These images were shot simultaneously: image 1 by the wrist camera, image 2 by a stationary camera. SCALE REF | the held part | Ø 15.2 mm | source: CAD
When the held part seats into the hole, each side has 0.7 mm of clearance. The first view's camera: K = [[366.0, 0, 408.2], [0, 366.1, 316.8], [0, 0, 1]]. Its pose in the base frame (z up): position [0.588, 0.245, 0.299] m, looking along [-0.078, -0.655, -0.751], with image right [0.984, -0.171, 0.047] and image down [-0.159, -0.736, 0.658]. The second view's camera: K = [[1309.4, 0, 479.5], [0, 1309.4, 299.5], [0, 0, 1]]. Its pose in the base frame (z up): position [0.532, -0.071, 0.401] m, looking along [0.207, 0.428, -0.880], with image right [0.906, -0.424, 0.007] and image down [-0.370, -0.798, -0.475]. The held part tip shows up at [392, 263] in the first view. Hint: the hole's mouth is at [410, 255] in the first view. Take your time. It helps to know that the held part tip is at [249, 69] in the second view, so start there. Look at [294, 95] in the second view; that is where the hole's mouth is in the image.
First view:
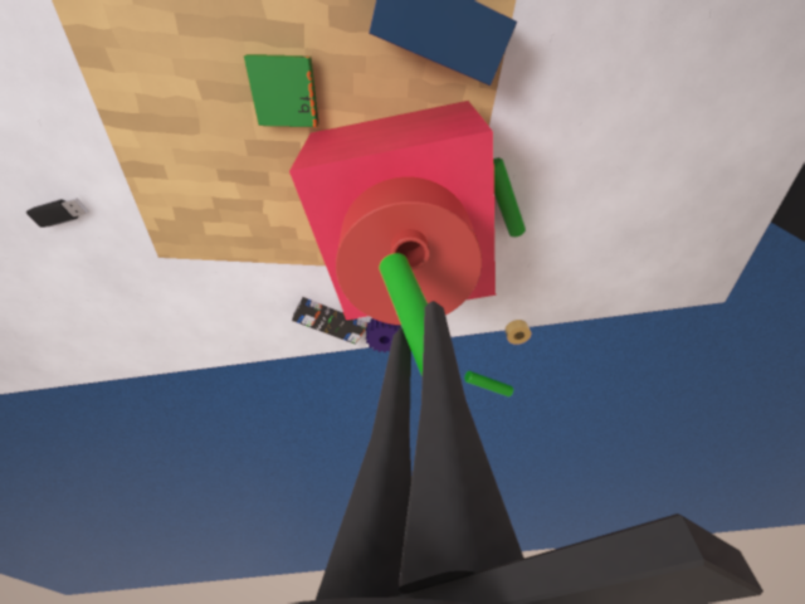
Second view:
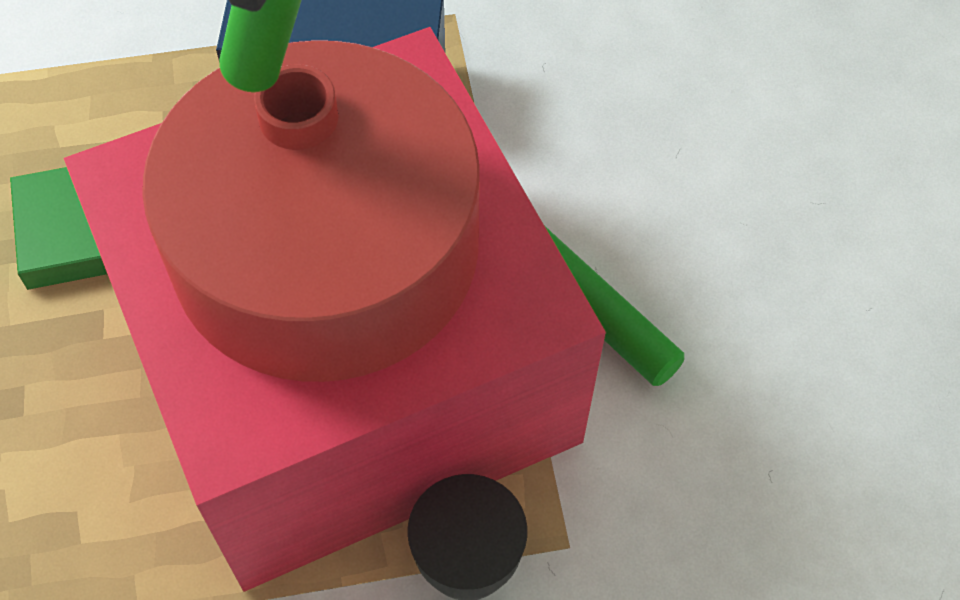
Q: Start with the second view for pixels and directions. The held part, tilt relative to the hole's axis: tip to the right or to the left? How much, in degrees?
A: 15 degrees left
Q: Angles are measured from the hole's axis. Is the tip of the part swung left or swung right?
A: It's swung left.
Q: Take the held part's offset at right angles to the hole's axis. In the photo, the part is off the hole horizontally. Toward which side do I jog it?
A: The right side
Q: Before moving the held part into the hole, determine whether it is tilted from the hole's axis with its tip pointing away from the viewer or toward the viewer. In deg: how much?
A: 8 degrees away
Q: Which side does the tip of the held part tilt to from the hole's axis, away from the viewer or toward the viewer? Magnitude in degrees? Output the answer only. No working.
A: 8 degrees away
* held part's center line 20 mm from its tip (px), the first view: [404, 289]
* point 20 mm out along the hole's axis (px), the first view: [412, 275]
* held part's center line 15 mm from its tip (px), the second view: [257, 35]
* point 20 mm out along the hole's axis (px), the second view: [284, 45]
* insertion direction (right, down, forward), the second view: [-0.01, 0.48, 0.88]
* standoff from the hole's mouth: 11 mm
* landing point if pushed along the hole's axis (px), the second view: [255, 96]
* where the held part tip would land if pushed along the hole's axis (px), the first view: [392, 252]
